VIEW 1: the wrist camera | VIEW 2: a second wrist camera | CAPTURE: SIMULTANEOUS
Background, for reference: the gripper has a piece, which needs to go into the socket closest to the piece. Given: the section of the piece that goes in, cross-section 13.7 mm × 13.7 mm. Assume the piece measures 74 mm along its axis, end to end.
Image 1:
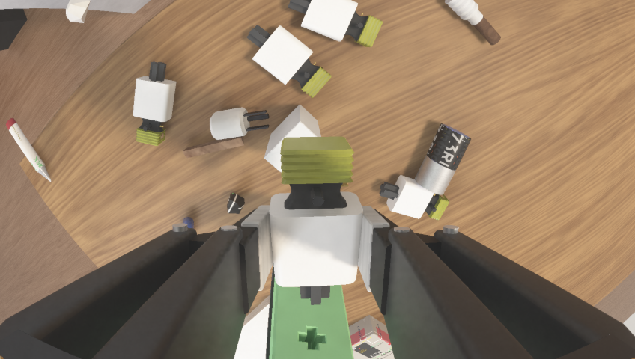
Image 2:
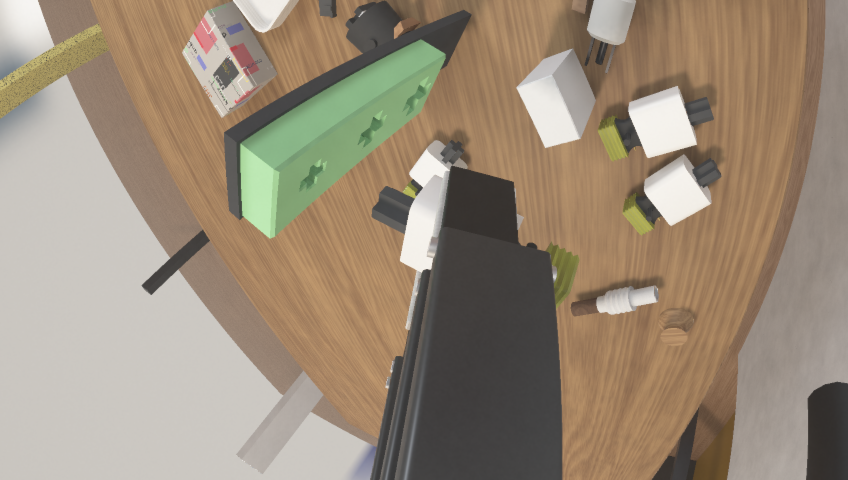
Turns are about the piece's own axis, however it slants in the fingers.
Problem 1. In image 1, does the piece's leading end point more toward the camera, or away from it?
Away
